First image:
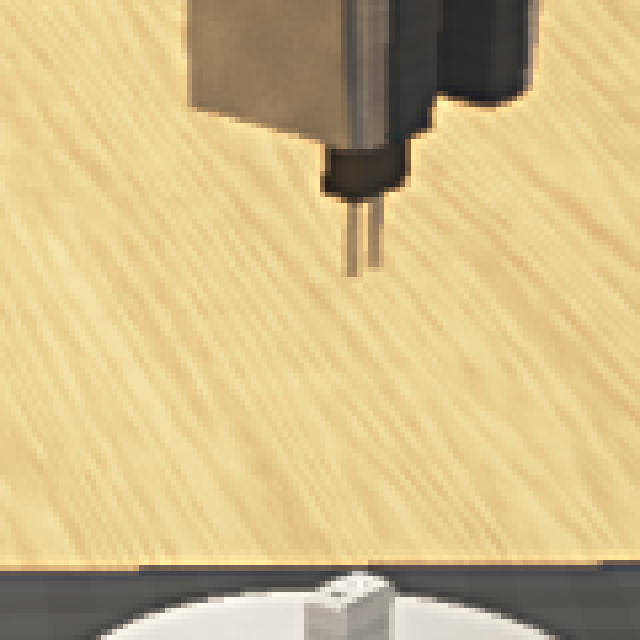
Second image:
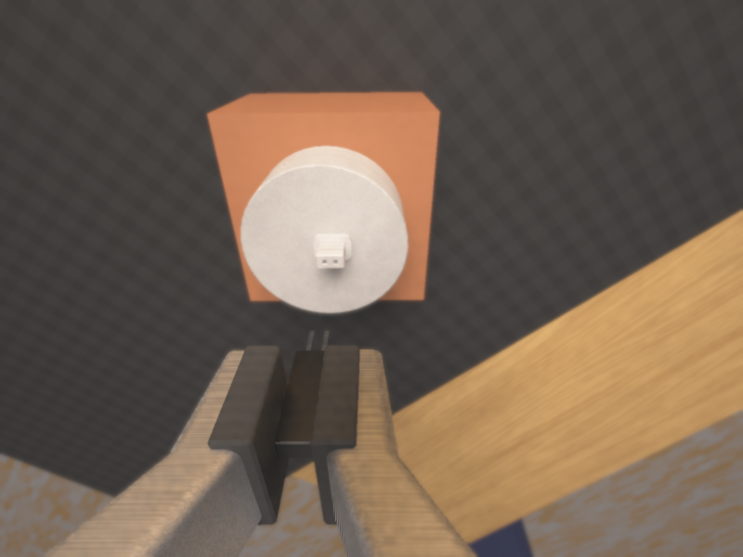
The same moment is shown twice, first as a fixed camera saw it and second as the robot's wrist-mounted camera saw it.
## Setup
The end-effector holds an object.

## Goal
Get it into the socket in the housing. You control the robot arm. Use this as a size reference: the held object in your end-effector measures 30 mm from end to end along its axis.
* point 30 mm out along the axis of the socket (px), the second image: (318, 324)
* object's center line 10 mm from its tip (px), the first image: (365, 173)
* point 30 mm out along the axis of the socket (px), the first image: (357, 303)
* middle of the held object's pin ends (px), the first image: (362, 272)
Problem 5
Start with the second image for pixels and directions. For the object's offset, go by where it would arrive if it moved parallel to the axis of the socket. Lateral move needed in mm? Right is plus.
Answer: -1 mm
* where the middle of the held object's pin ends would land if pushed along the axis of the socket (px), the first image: (353, 586)
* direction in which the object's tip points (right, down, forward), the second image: [0.00, -0.55, 0.84]
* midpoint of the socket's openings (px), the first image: (349, 588)
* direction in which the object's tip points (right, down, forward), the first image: [-0.04, 0.91, 0.42]
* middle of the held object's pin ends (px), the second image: (319, 332)
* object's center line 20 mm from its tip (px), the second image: (307, 401)
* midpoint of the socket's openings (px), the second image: (329, 262)
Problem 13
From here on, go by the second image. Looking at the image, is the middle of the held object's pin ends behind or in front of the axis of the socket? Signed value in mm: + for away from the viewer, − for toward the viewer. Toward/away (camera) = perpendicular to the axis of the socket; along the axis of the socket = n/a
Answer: 0
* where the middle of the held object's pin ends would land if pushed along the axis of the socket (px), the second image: (332, 262)
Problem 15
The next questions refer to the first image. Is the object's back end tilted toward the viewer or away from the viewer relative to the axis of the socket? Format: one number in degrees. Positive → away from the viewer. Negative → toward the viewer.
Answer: 0
